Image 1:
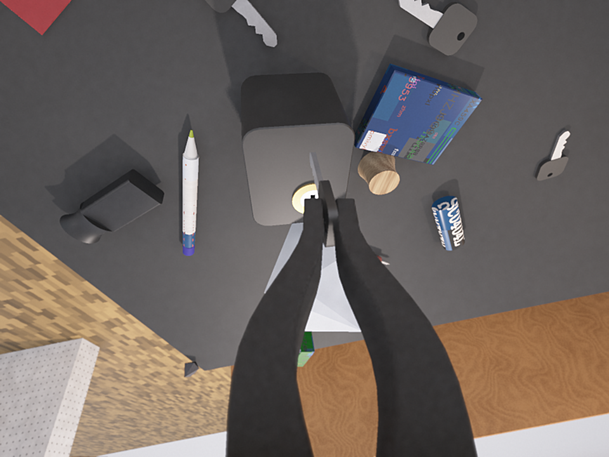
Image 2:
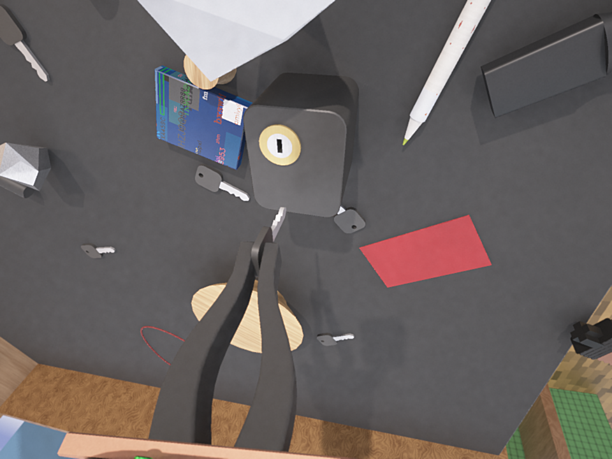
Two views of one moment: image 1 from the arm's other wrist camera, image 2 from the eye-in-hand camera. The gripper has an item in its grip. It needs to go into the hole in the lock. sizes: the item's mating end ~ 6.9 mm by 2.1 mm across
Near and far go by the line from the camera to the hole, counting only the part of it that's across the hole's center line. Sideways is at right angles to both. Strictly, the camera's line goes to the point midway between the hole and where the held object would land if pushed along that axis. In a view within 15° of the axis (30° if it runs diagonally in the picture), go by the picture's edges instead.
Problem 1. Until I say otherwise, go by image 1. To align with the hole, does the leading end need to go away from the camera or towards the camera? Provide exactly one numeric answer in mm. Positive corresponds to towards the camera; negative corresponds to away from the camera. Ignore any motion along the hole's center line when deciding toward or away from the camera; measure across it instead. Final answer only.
-33.6

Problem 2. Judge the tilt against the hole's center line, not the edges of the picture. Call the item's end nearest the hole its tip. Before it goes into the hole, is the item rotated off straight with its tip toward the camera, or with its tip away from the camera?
It's rotated with its tip toward the camera.

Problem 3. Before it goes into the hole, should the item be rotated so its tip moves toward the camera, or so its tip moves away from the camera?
It should be rotated so its tip moves away from the camera.

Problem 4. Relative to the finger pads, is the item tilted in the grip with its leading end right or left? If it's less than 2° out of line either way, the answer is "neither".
left

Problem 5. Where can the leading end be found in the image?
(311, 154)

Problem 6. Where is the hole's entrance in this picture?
(312, 199)

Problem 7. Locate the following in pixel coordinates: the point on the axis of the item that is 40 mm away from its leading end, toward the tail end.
(329, 225)

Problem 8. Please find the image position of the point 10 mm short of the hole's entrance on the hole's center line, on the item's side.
(315, 213)

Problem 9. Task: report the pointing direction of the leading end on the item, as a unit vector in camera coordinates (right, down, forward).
[-0.14, -0.76, 0.63]

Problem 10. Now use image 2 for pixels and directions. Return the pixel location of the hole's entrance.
(279, 146)

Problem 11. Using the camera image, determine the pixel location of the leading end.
(284, 208)

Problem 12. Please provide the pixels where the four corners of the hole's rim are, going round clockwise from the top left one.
(276, 138), (281, 139), (282, 153), (277, 152)

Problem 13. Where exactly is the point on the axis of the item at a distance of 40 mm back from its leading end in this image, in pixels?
(259, 259)

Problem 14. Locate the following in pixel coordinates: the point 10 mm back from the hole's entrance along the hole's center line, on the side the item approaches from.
(273, 155)

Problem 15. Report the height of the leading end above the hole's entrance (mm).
7.1 mm

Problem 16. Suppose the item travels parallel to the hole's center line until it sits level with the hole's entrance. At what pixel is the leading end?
(287, 201)

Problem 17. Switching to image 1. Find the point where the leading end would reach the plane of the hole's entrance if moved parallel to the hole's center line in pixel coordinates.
(309, 145)
